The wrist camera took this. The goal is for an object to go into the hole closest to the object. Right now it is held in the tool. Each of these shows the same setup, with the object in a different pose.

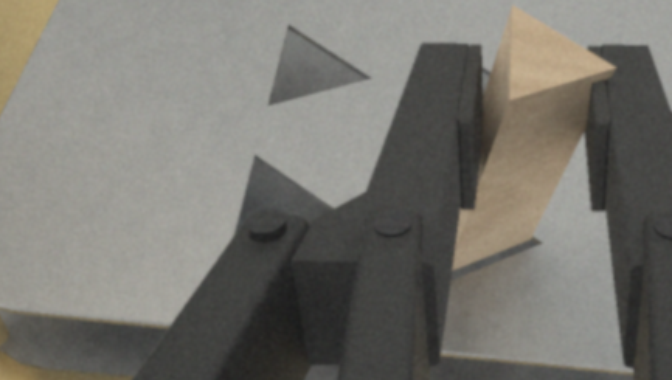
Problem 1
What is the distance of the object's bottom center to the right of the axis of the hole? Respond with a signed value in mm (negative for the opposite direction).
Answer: -0.3

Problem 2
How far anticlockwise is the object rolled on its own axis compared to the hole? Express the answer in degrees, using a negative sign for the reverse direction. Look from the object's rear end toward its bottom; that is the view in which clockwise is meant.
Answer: 0.0

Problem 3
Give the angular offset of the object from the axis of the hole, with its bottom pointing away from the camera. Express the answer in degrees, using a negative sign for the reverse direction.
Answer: -0.1

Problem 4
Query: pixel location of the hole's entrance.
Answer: [478, 234]

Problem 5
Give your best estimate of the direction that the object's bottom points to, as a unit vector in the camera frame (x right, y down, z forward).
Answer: [-0.23, 0.61, 0.76]

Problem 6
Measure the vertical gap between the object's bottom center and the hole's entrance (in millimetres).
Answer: 0.2 mm

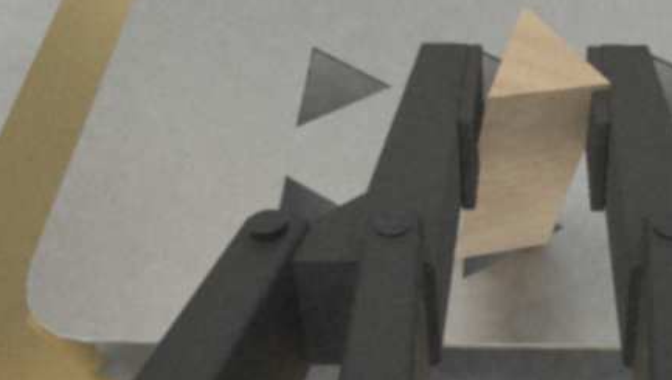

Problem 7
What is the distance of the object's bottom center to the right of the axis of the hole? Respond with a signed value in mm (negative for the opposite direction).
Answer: -0.6

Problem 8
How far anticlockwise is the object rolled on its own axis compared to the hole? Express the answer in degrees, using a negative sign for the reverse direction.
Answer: -15.1

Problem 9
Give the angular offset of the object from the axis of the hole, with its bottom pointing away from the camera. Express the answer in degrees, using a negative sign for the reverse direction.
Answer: 1.2

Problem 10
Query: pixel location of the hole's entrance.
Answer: [498, 226]

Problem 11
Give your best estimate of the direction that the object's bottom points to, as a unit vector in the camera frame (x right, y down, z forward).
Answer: [-0.15, 0.58, 0.80]

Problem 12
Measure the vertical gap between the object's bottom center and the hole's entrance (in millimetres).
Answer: 1.9 mm
